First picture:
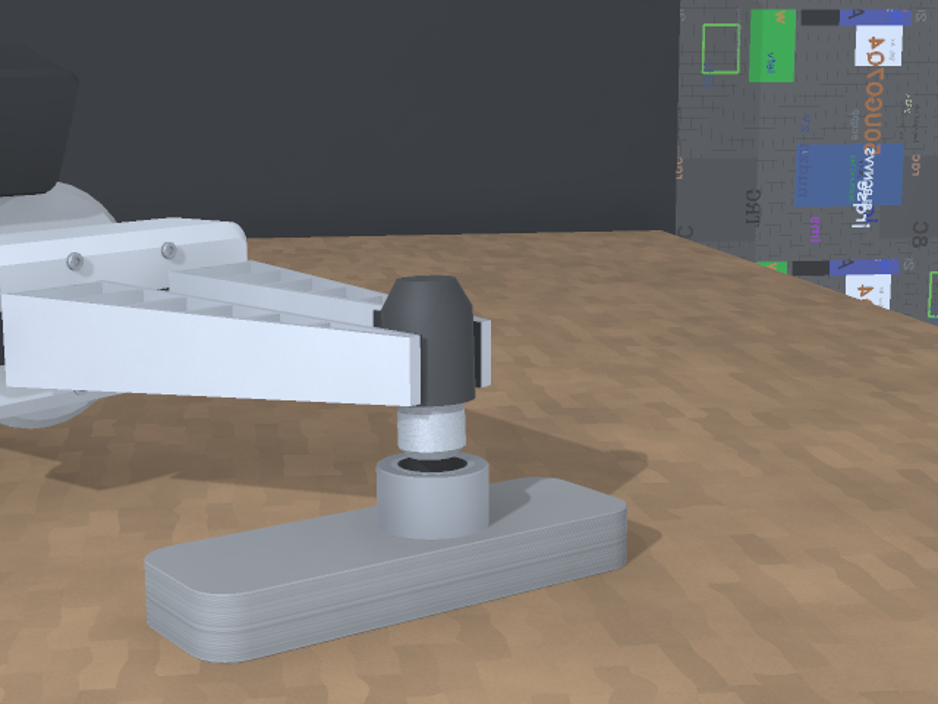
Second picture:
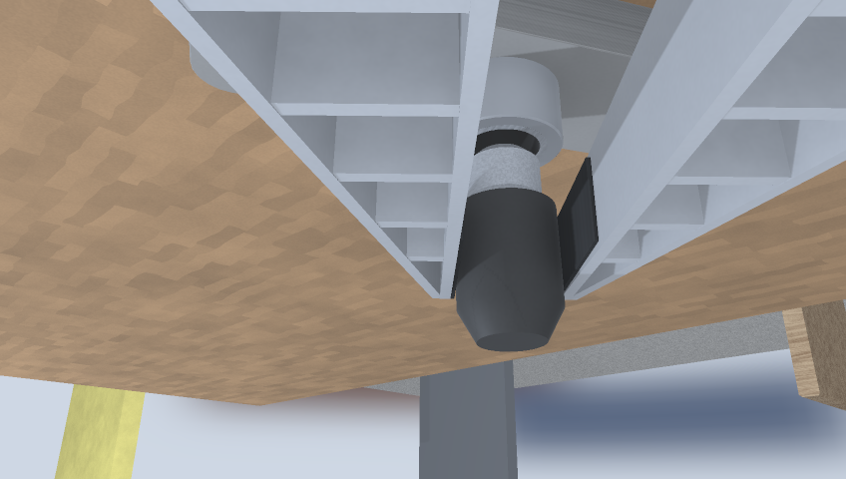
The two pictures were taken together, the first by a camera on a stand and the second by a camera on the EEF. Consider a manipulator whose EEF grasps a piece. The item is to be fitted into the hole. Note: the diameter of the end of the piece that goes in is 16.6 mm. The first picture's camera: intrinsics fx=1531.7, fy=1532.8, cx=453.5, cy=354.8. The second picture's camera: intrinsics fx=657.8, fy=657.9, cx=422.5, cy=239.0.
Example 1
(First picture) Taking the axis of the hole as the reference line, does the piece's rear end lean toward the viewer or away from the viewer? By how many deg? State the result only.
1.8 degrees away
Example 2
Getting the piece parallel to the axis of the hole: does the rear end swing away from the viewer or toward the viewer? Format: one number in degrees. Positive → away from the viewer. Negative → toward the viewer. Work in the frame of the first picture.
-1.8
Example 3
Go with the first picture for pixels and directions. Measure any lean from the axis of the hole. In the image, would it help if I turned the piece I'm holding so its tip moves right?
No
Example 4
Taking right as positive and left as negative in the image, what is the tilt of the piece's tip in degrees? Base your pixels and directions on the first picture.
1.7°
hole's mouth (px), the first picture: (432, 463)
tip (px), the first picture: (432, 454)
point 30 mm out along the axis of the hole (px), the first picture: (431, 342)
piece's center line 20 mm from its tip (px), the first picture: (429, 374)
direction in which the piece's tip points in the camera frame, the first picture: [0.04, 0.99, 0.15]
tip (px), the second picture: (501, 157)
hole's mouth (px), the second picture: (502, 148)
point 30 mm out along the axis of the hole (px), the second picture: (507, 272)
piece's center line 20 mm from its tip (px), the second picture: (506, 237)
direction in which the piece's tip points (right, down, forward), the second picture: [0.00, -0.91, 0.42]
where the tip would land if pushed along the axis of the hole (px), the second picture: (501, 148)
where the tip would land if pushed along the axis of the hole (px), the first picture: (432, 463)
